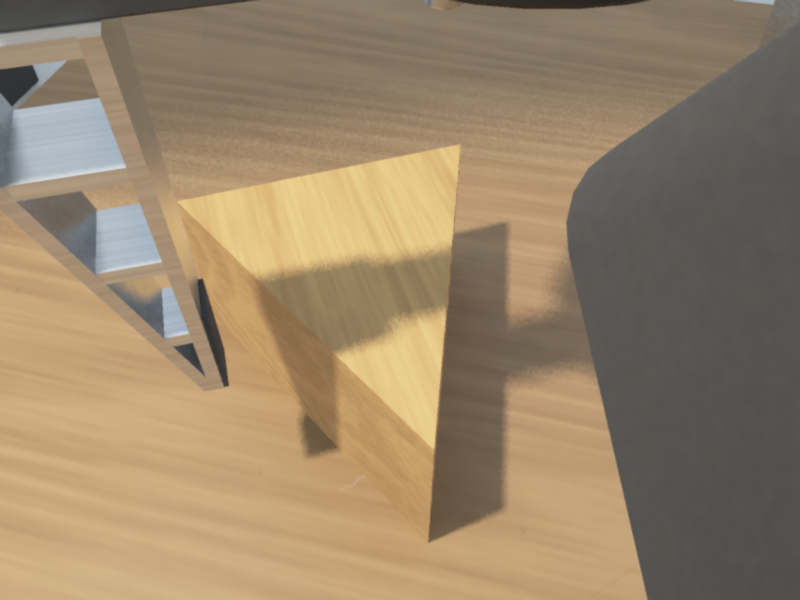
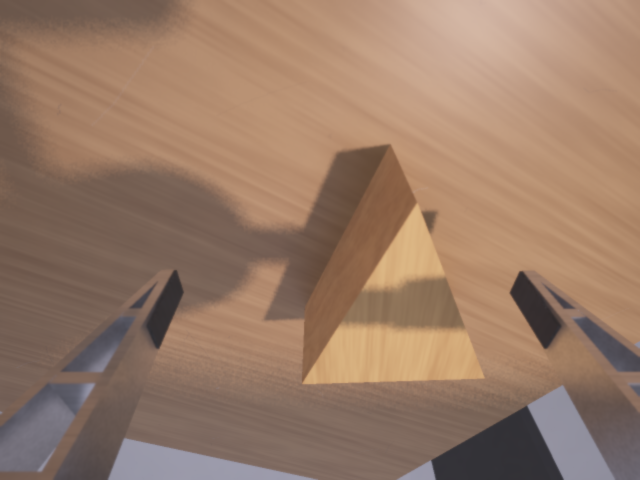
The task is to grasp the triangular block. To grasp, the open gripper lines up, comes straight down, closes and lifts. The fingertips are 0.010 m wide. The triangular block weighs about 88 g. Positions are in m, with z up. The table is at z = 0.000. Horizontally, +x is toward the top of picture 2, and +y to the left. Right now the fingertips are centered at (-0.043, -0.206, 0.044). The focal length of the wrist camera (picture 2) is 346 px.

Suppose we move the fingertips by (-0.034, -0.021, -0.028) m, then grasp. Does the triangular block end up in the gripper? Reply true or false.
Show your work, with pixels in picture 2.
Open fingertips: (267, 292) and (507, 293)
Their height above the table: 0.016 m
Way in: clear.
The fingers overlap it by 0.028 m from their tips.
Width at the pads: 0.059 m
Once gripped, the pads press on it about 25° from head-on.
Weight: about 88 g
Center of mass: (389, 295), 0.005 m horizontally from the middle of where it's gripped
The pads can hold that.
Answer: true

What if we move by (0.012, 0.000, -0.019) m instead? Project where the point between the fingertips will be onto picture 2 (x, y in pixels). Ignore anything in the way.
(345, 217)

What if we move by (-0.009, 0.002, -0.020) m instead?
(336, 262)

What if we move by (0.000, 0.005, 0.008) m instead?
(333, 299)
